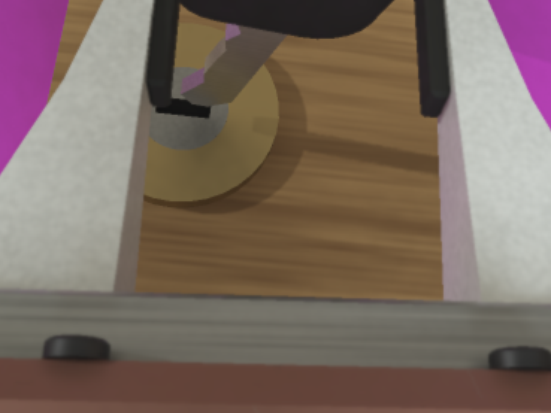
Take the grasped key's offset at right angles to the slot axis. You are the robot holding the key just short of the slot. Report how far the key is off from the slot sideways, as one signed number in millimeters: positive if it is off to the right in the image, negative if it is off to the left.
+2.5 mm
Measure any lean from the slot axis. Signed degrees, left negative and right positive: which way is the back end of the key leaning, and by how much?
+12°
